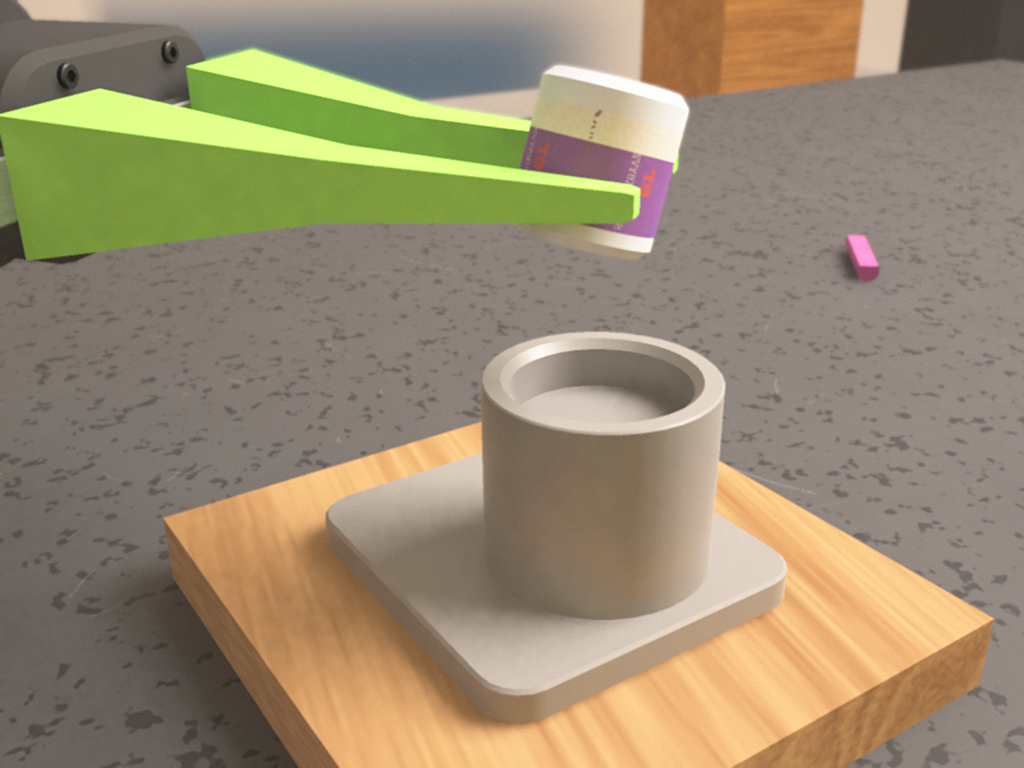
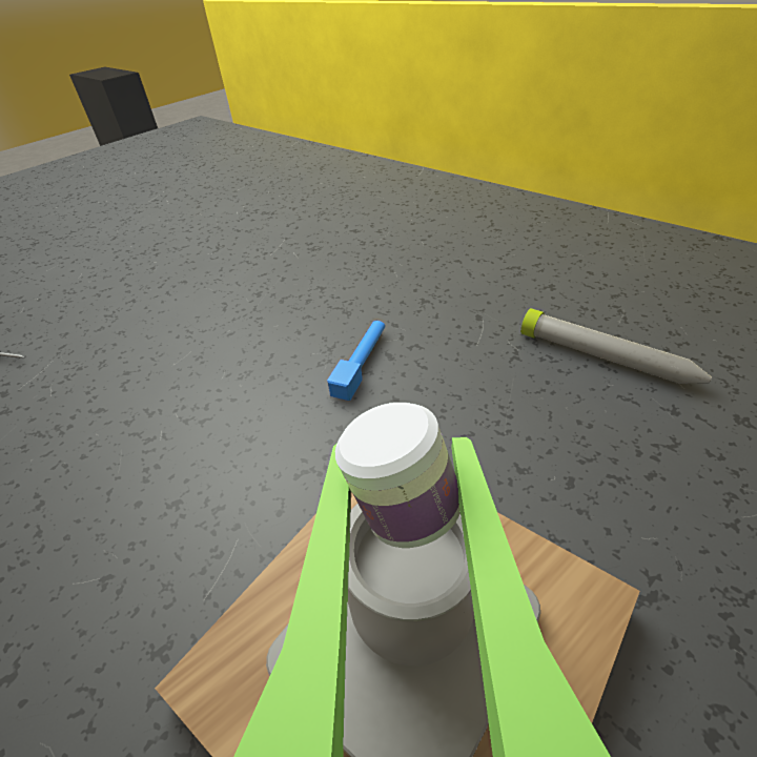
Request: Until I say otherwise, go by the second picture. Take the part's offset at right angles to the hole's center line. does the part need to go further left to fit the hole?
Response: yes
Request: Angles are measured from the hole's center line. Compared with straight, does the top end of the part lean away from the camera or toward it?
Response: away
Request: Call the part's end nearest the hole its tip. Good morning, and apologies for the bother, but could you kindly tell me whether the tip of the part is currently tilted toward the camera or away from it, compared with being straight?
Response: Toward
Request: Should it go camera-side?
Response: No.
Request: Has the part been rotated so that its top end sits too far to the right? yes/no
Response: no
